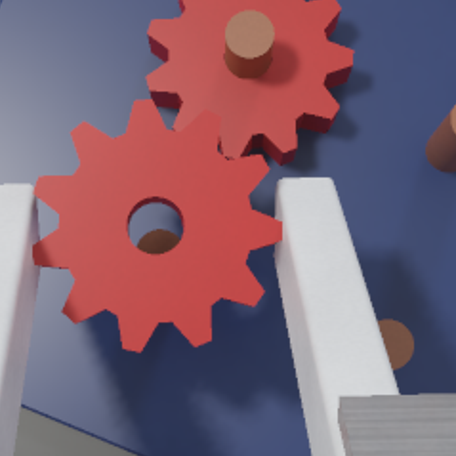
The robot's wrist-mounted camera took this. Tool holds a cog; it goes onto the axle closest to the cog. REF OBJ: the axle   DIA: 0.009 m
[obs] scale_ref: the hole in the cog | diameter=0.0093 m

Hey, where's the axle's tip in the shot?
(160, 253)
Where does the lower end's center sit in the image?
(155, 230)
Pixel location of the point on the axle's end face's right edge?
(184, 253)
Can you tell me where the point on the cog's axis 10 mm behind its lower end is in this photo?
(155, 226)
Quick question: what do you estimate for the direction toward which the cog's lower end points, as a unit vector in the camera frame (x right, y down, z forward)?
[0.01, 0.03, 1.00]
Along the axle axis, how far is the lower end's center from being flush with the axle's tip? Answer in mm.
Unclear when looking along the axis: roughly 2 to 26 mm. A side view would help.
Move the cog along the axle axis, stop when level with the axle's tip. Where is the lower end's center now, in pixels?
(159, 239)
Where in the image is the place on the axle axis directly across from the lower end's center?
(156, 245)
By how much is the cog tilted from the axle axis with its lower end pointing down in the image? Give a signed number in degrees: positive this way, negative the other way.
-5
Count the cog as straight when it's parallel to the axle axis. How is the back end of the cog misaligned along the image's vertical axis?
Tilted down
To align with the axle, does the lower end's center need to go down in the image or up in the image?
down
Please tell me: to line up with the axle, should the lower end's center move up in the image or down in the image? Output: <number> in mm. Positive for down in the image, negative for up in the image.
3
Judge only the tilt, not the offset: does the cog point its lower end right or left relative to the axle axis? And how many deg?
left, 3°
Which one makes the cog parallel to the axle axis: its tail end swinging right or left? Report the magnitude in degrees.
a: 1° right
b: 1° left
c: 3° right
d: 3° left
d
